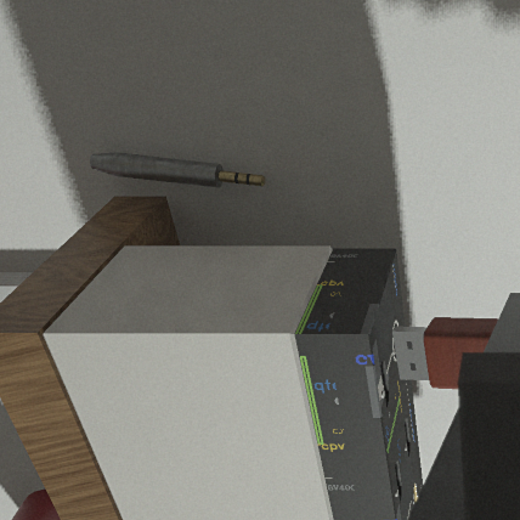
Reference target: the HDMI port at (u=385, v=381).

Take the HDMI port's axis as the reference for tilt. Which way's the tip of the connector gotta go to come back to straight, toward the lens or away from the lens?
Toward
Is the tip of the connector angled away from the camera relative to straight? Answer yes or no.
yes
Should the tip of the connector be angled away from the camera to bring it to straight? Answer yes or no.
no
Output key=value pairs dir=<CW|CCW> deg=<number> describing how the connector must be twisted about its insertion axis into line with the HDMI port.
dir=CCW deg=6
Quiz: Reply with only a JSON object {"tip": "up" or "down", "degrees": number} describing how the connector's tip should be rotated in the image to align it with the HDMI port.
{"tip": "down", "degrees": 2}
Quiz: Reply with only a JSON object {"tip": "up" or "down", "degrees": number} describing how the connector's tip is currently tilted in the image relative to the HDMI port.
{"tip": "up", "degrees": 2}
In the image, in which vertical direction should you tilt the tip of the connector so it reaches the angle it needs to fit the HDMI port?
Down
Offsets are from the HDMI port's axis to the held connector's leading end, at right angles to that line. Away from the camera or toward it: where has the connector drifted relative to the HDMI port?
Toward it
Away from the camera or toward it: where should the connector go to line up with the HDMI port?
Away from it
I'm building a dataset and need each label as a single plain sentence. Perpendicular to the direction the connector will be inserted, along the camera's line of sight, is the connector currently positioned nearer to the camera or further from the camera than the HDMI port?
It is positioned nearer to the camera.
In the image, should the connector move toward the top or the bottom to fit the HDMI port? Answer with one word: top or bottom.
bottom
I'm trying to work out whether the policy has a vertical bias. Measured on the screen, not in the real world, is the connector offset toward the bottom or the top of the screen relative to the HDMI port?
Top
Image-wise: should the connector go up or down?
Down
